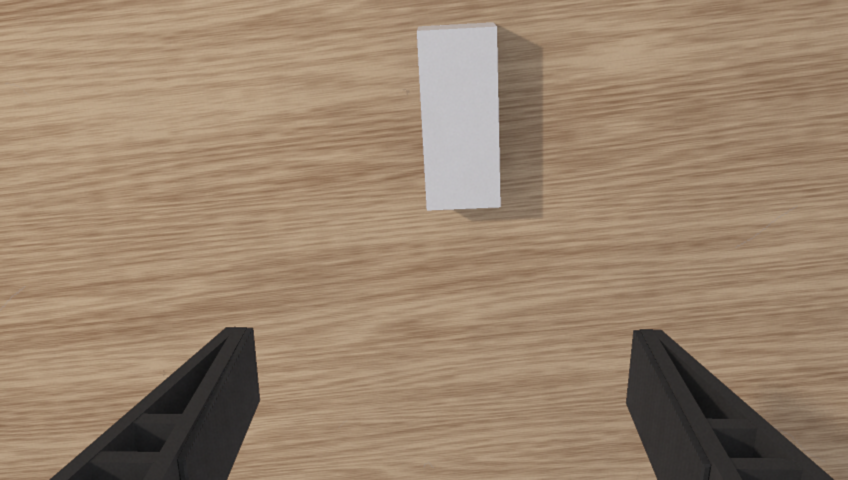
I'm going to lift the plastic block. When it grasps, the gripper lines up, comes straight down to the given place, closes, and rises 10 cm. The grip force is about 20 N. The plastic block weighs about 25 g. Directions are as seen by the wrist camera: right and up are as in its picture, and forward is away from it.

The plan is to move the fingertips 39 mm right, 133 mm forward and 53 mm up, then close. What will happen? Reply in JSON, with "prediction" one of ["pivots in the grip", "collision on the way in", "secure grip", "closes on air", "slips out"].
{"prediction": "collision on the way in"}
